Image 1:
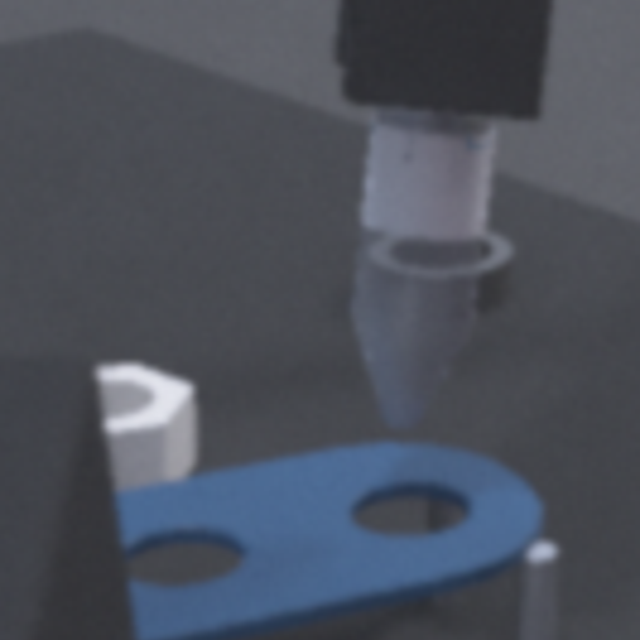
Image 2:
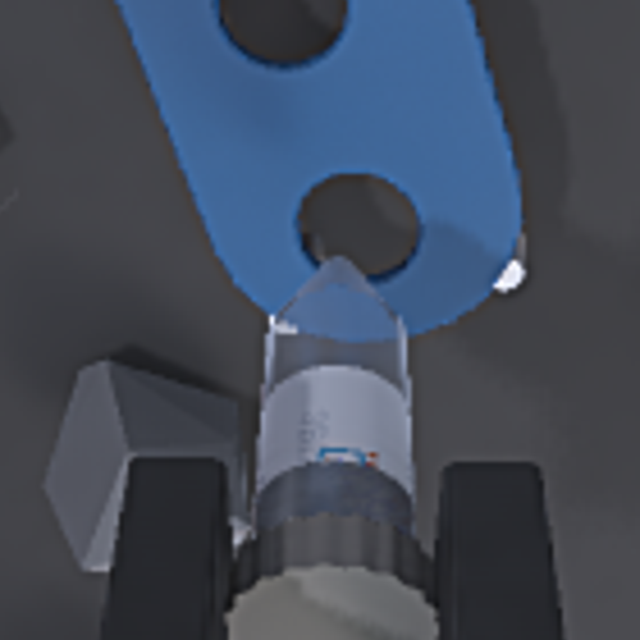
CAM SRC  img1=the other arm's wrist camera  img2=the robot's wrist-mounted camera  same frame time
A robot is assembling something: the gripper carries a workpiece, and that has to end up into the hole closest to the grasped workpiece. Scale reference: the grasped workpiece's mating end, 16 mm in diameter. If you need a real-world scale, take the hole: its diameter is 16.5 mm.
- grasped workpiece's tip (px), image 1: [400, 424]
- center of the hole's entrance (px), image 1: [409, 507]
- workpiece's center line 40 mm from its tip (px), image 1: [433, 133]
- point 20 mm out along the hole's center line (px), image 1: [408, 371]
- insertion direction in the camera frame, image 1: [-0.01, 0.96, 0.27]
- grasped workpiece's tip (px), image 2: [338, 269]
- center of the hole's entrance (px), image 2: [356, 230]
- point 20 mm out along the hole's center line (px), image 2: [338, 307]
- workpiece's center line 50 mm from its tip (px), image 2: [333, 584]
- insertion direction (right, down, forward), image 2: [0.11, -0.51, 0.85]
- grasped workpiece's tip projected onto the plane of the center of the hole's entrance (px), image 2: [349, 222]
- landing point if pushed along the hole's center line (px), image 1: [402, 511]
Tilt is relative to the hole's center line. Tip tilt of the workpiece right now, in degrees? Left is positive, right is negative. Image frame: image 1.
+6.8°
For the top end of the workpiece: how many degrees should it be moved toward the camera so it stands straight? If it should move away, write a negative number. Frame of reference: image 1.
+6.8°
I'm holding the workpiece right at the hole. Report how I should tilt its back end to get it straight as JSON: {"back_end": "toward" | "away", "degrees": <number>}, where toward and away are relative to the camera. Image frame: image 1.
{"back_end": "toward", "degrees": 6.8}
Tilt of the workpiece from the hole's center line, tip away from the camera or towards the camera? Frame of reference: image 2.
towards
